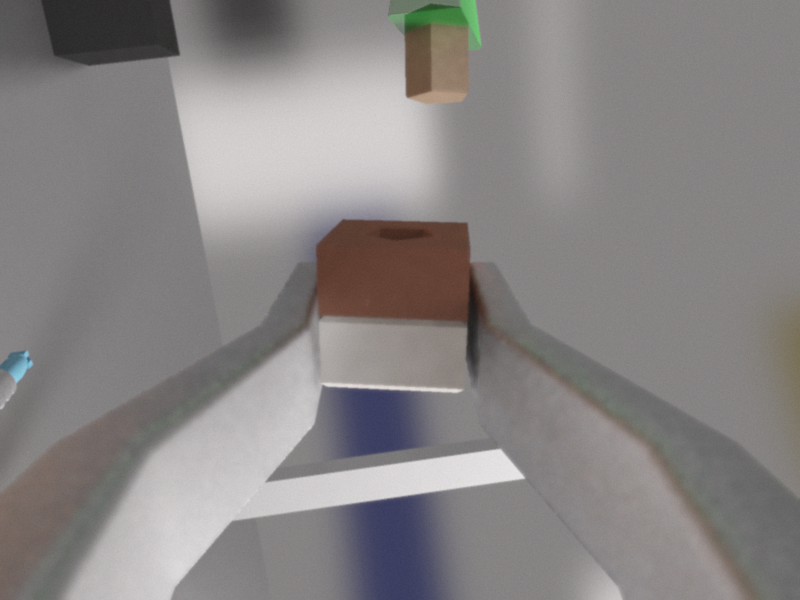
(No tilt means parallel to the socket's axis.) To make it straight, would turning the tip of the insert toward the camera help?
No
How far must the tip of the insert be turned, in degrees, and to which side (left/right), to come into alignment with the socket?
2.0 degrees, left
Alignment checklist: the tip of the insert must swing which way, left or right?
left
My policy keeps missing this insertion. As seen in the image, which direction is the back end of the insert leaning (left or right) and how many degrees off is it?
Left, 2.0 degrees
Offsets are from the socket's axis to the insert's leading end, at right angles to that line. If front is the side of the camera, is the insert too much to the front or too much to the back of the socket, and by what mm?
Too much to the back, 5 mm.
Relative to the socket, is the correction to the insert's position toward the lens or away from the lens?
Toward the lens
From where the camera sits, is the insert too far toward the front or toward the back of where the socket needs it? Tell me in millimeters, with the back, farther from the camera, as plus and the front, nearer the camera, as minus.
+5 mm
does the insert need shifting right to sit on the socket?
no
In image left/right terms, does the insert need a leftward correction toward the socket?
Yes
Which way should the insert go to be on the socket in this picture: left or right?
left
